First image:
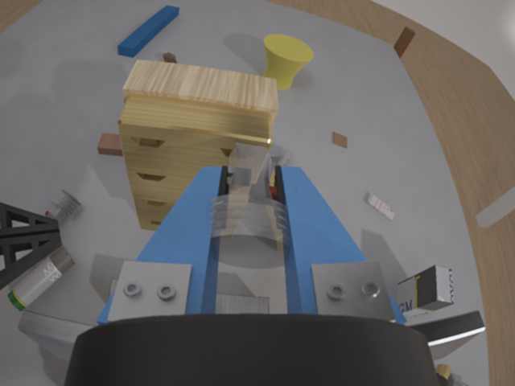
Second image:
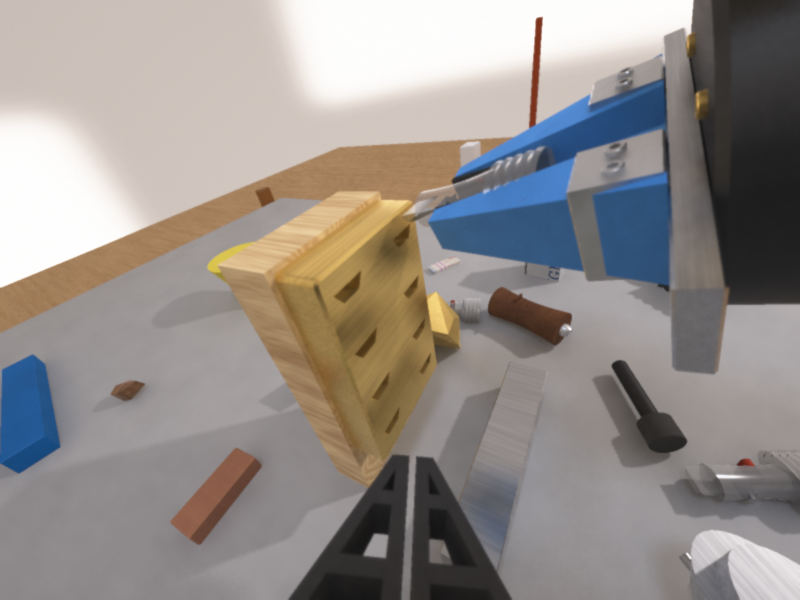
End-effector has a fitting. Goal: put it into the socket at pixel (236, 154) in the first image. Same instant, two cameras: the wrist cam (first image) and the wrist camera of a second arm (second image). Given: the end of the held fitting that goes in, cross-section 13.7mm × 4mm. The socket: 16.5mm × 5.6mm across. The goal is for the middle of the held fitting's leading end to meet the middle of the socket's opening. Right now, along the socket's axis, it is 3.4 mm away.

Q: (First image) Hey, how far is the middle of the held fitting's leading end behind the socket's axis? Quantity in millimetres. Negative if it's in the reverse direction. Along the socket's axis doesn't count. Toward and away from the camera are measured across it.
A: -8.1
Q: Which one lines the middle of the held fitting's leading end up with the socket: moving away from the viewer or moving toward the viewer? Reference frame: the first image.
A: Away
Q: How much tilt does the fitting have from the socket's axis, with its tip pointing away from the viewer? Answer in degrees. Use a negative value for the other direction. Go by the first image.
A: 17
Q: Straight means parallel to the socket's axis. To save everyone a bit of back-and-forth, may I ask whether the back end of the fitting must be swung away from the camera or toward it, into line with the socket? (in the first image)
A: Away
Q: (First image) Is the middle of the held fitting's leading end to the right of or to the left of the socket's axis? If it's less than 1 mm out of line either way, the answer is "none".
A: Right
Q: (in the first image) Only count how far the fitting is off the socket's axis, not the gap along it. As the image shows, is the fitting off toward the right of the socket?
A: Yes
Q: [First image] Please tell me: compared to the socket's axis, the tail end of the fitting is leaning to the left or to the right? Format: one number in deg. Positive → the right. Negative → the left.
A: -1
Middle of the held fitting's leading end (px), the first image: (250, 148)
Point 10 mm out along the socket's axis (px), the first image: (236, 172)
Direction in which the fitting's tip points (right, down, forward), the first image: [0.01, -0.64, 0.77]
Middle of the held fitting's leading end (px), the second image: (411, 213)
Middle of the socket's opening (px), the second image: (402, 237)
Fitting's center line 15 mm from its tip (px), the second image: (440, 205)
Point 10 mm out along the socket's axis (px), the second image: (423, 238)
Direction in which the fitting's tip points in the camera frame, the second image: [-0.75, 0.04, 0.66]
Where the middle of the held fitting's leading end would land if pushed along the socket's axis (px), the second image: (404, 213)
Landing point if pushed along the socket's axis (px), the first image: (250, 142)
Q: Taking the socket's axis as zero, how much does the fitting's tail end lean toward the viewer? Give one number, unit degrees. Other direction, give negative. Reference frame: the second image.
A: 11
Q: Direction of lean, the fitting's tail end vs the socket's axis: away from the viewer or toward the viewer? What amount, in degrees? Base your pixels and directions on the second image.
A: Toward, 11°
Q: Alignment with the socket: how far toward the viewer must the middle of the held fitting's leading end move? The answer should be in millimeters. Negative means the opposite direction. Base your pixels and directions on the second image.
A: -0.1
